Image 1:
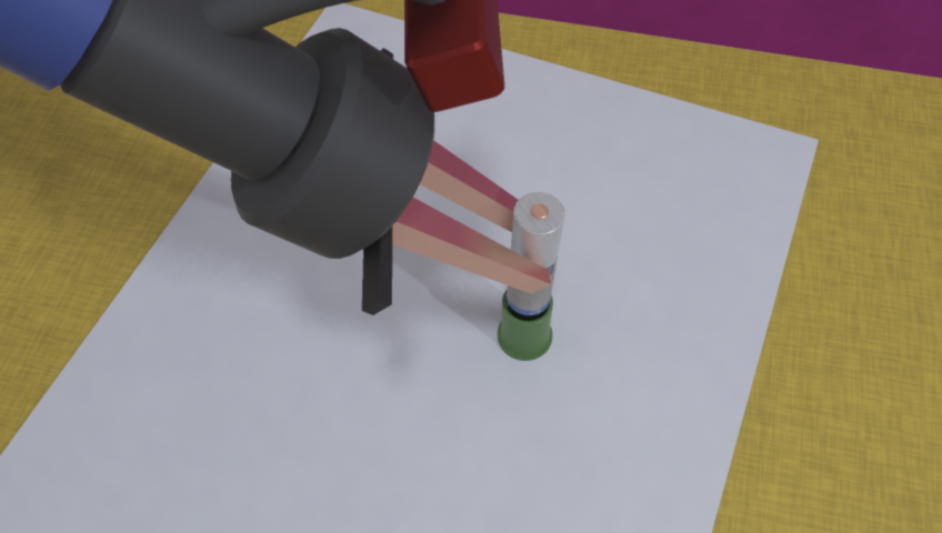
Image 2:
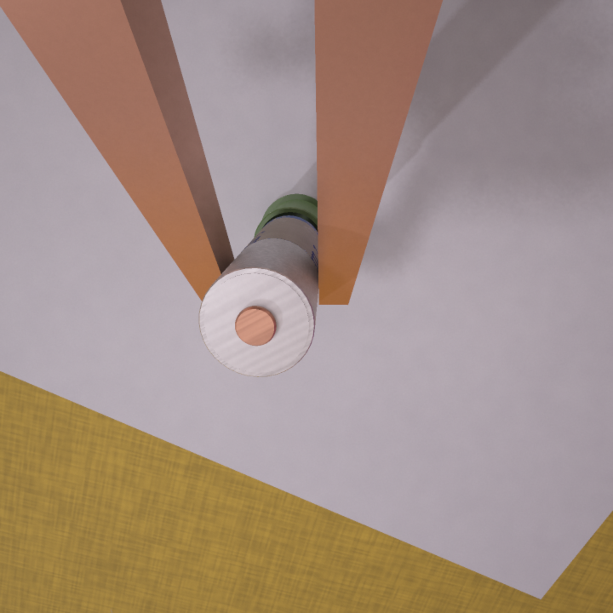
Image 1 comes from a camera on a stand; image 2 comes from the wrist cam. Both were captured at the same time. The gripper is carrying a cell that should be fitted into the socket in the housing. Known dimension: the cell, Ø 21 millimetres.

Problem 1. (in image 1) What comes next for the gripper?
It's lined up and straight, so slide it straight in.
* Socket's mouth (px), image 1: [527, 301]
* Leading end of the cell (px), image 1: [528, 296]
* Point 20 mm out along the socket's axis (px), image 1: [529, 280]
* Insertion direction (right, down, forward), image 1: [0.02, 0.53, 0.85]
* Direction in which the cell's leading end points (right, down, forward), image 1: [-0.01, 0.52, 0.85]
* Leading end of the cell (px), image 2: [289, 248]
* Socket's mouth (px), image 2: [290, 245]
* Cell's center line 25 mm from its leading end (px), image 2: [281, 266]
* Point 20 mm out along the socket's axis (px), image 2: [285, 256]
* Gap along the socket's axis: 5.2 mm
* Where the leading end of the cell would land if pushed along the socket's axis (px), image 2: [290, 246]
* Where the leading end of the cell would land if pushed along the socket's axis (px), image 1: [528, 301]
